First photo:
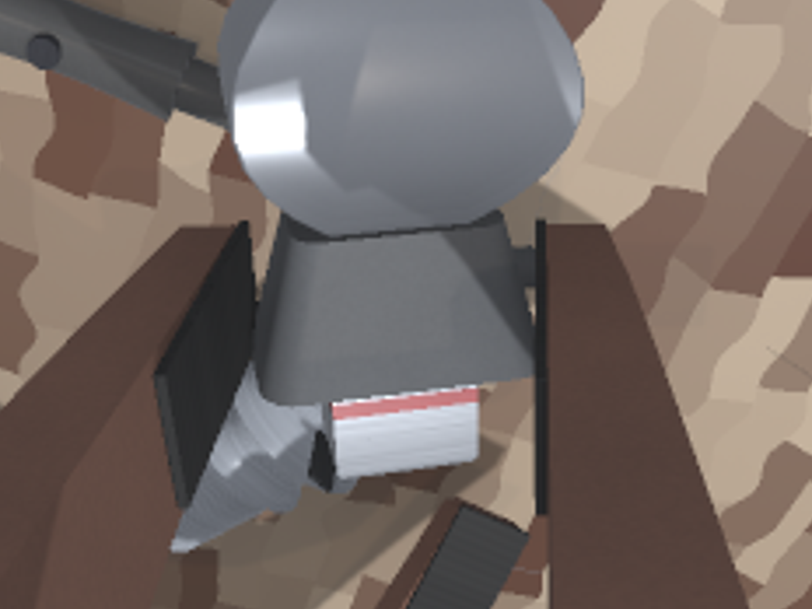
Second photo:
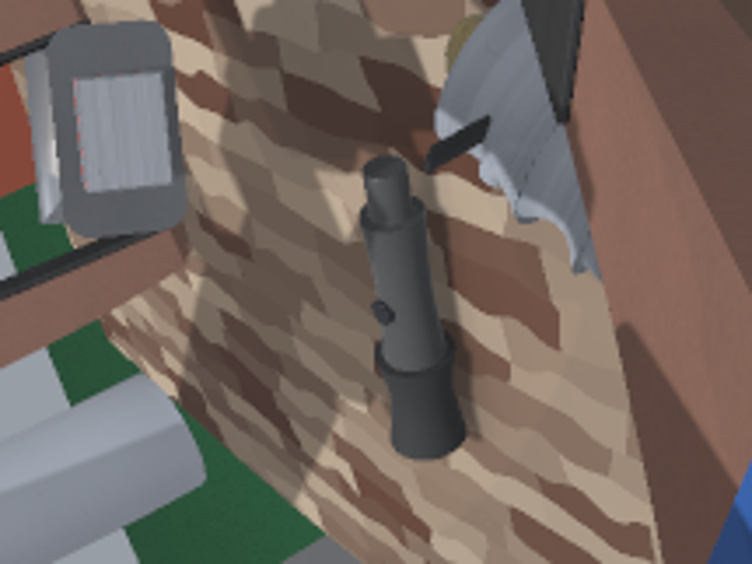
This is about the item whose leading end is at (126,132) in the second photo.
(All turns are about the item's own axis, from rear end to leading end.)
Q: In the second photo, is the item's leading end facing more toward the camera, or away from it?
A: Toward
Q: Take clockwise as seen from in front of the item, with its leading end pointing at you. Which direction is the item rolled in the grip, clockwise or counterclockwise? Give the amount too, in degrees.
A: 17° clockwise
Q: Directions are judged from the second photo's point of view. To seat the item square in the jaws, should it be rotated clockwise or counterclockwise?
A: Counterclockwise
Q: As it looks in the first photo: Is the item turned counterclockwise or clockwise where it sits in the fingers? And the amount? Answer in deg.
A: 17° counterclockwise
